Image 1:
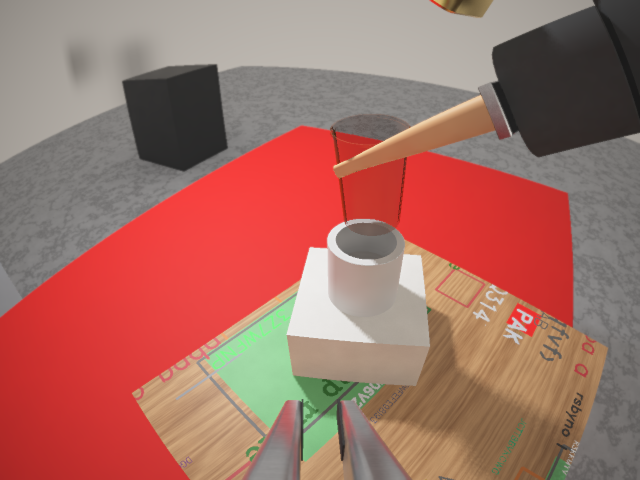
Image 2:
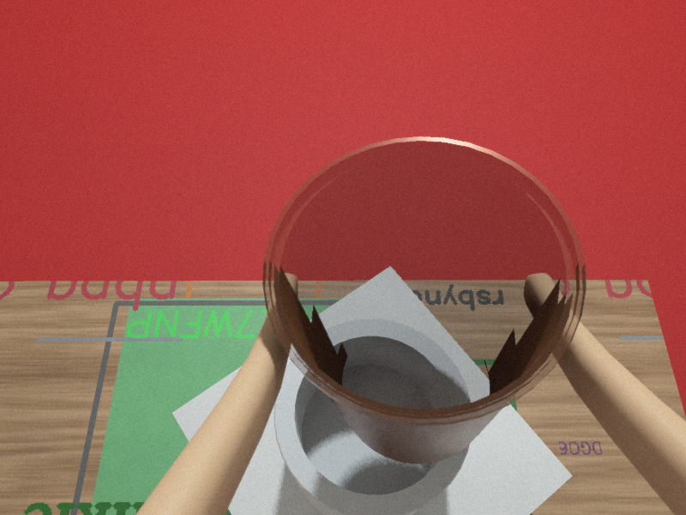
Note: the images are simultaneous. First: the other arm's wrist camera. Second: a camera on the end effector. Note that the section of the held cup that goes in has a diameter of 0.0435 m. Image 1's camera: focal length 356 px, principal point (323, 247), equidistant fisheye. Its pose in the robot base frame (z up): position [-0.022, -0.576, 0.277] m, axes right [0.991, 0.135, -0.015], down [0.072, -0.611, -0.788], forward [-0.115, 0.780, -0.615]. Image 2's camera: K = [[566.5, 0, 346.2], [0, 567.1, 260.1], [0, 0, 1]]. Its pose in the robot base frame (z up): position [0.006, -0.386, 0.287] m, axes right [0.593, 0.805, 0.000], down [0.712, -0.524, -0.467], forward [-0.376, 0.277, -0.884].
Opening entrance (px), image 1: (366, 239)
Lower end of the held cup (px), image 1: (371, 217)
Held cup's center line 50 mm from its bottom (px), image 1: (371, 160)
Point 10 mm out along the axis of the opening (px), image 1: (367, 229)
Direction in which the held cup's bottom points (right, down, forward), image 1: [0.08, 0.74, 0.66]
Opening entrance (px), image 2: (373, 410)
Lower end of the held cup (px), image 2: (414, 383)
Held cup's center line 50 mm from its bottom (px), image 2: (417, 316)
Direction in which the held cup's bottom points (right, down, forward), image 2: [0.09, 0.47, 0.88]
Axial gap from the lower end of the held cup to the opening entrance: 12.7 mm
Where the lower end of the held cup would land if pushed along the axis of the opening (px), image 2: (410, 395)
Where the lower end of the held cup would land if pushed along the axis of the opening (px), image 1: (370, 231)

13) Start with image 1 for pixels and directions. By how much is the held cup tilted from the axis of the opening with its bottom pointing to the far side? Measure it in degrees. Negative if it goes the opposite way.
4

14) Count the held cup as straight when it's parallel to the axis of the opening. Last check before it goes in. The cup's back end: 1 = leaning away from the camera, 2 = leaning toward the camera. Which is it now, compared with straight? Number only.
2

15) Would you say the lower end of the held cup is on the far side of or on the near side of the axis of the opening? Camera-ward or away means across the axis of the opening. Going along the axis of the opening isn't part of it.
Far side

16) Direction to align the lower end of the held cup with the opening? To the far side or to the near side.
Near side

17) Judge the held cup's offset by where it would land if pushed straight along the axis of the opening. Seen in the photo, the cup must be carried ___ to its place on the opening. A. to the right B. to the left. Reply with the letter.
B

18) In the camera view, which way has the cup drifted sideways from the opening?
To the right

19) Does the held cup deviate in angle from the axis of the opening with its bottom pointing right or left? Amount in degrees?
Right, 3°

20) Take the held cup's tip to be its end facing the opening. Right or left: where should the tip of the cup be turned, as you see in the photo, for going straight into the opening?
left
